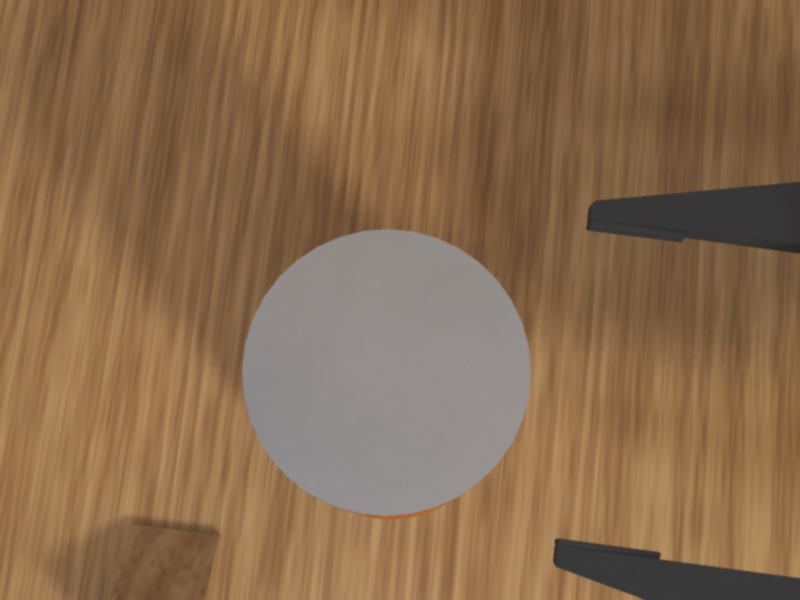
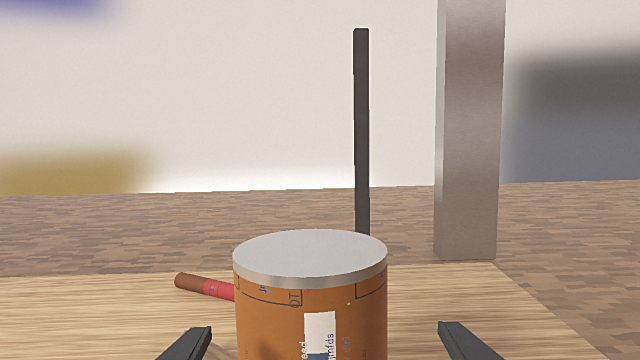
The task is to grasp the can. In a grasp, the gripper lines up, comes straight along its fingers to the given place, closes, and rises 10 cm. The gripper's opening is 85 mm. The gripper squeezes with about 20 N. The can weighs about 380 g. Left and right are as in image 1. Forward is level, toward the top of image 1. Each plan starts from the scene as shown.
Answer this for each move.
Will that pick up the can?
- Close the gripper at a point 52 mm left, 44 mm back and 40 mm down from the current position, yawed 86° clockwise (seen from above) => No
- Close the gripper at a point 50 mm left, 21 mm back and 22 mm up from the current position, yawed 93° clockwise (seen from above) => No
